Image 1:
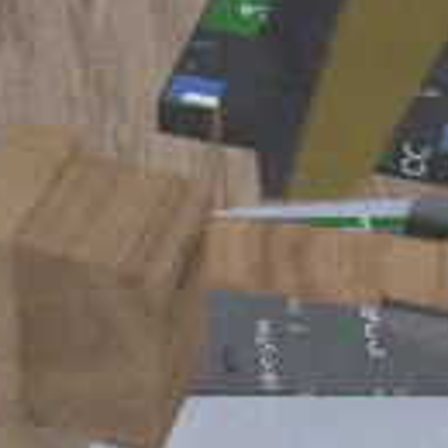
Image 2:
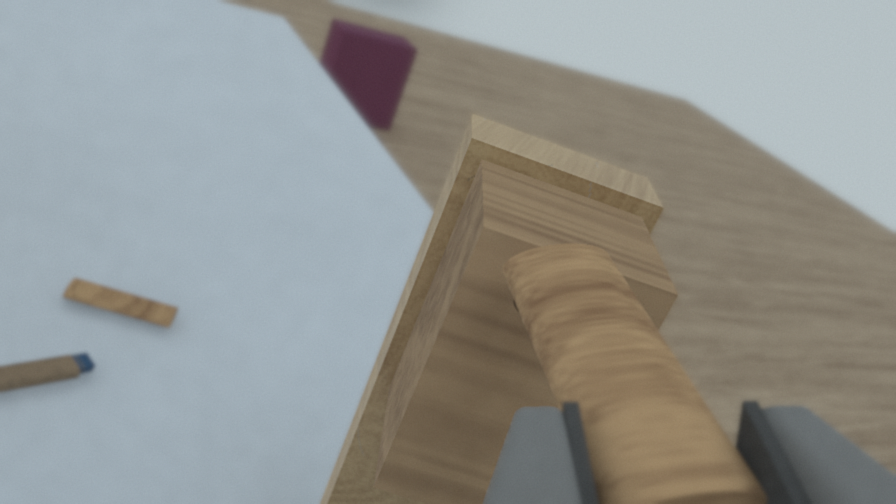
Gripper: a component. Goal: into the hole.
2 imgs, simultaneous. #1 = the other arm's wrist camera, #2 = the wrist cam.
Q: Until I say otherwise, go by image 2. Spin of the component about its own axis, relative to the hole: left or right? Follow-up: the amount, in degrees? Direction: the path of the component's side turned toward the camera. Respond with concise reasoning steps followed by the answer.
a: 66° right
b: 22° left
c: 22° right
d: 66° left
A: Across its tip, its midline runs from [503, 269] to [608, 259]
Matched to the hole, that would run from [507, 251] to [603, 276]
So it's rolled about 22° left
So: b
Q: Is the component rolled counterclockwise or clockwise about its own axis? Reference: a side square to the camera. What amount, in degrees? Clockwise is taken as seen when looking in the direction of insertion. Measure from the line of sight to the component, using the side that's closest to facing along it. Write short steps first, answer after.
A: Across its tip, its midline runs from [503, 269] to [608, 259]
Square to the camera, that would run from [508, 289] to [604, 238]
So it's rolled about 26° clockwise
So: 26° clockwise
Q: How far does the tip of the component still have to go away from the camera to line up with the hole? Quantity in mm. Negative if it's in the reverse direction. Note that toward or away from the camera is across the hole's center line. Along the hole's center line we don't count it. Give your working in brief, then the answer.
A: Image 2: tip at [556, 264], hole at [562, 315]
Image 1: tip at [206, 250], hole at [189, 262]
Let g be the gap along the axis, d the offset away from image 2's camera, and s the offset to the right in image 2
s ≈ 0.6 mm
In image 2 it looks -6.4 mm out along the axis: 0.5 g + 0.86 d = -6.4
In image 1 it looks 2.3 mm out along the axis: 0.98 g + 0.21 d + 0.05 s = 2.3
Solving: g = 4.5 mm, d = -10.0 mm
So: 10.0
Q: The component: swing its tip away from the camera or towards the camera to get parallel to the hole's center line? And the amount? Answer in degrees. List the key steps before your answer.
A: If it were straight, the component would be seen about 27° from end-on
It's seen about 34° from end-on
Its back end leans 34 - 27 = 7° away from the camera, so its tip points towards the camera
So: 7° away
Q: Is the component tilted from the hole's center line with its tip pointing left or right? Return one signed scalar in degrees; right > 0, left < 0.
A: -9
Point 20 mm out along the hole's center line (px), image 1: [296, 290]
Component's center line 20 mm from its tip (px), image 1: [322, 264]
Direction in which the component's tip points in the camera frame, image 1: [-0.99, -0.11, 0.09]
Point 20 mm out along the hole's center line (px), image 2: [579, 401]
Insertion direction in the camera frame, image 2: [0.03, -0.43, 0.90]
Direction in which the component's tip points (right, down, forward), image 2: [-0.15, -0.49, 0.86]
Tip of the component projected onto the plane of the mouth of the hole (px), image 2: [553, 248]
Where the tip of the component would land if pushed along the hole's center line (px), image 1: [181, 243]
